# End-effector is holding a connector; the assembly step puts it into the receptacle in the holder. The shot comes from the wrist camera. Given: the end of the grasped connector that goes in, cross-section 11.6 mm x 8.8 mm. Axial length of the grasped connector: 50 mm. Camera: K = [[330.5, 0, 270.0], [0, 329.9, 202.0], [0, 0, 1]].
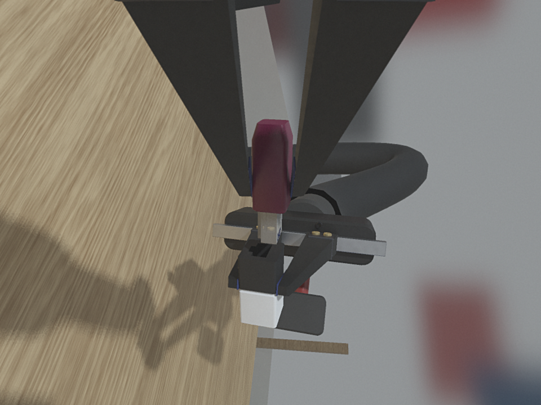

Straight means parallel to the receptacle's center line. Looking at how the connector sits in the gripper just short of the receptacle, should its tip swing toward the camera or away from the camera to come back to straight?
Its tip should swing 2.2° toward the camera.

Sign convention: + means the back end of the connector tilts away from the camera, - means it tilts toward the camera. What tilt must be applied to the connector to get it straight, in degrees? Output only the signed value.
+2.2

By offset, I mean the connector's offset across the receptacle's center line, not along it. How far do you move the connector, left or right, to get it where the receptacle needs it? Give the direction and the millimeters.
4.3 mm left

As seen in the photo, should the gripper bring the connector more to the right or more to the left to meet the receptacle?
It should bring it more to the left.
